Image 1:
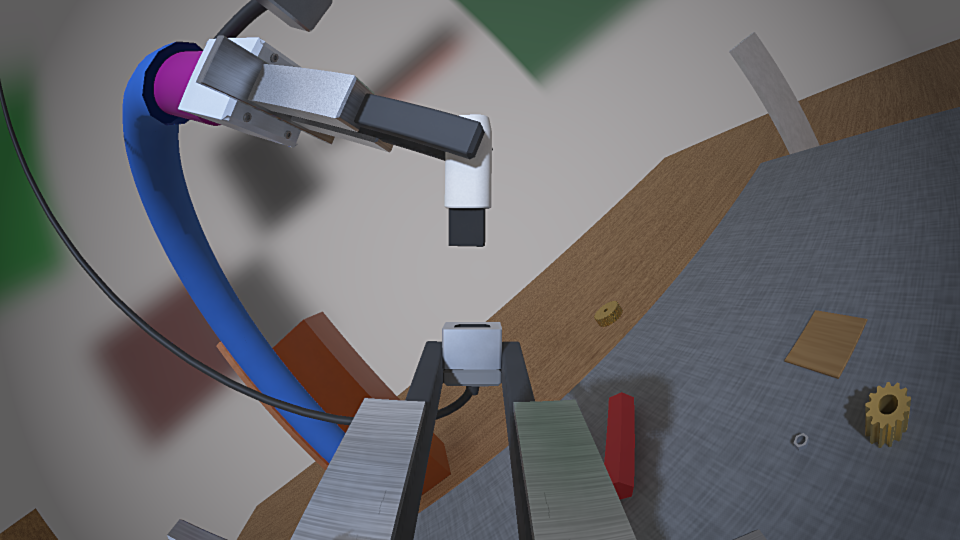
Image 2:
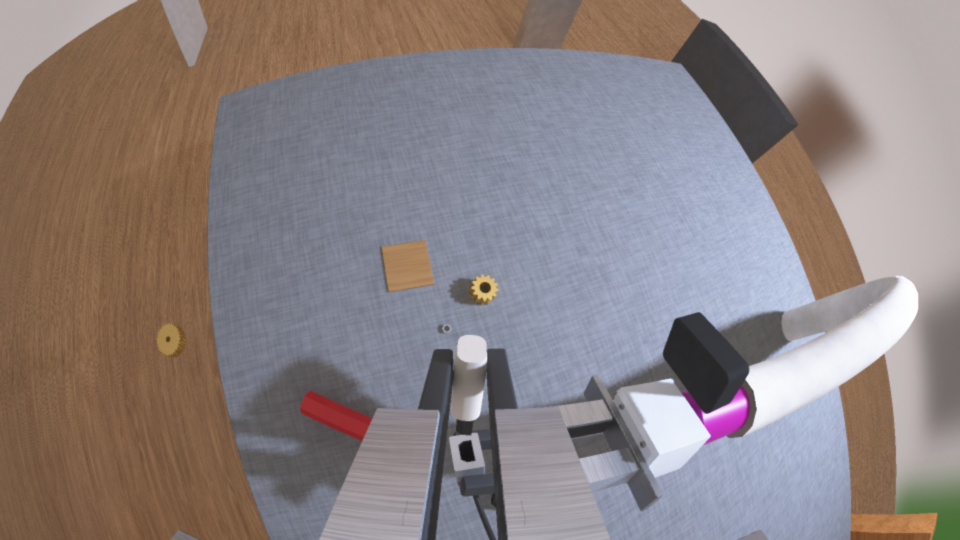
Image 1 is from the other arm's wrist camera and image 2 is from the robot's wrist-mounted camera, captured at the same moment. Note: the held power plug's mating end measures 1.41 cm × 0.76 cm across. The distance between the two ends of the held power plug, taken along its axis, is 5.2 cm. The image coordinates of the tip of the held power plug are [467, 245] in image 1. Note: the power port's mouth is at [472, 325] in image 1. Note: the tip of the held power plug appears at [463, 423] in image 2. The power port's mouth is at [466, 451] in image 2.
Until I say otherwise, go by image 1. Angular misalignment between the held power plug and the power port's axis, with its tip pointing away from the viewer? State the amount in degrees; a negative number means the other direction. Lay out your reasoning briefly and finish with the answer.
If it were straight, the held power plug would be seen about 92° from end-on
It's seen about 86° from end-on
Its back end leans 92 - 86 = 6° toward the viewer, so its tip points away from the viewer
Answer: 6
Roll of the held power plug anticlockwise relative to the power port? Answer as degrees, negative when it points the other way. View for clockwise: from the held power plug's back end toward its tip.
-11
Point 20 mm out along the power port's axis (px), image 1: [472, 276]
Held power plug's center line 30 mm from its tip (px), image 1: [468, 171]
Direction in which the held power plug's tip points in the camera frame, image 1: [-0.01, 0.99, 0.15]
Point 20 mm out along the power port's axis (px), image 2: [464, 433]
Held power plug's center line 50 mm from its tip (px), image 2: [471, 352]
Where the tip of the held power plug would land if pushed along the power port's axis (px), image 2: [467, 454]
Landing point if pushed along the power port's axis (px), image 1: [467, 325]
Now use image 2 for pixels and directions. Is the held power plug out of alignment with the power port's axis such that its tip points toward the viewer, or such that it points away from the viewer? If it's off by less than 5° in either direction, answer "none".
none
